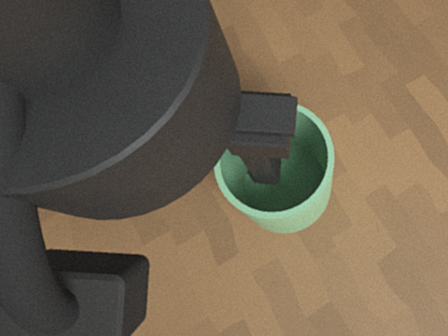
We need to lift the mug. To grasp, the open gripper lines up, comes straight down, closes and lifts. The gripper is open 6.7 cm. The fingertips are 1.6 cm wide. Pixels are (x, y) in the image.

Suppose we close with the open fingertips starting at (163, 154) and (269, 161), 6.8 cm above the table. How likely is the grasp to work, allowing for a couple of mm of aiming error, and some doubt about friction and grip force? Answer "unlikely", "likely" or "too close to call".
likely
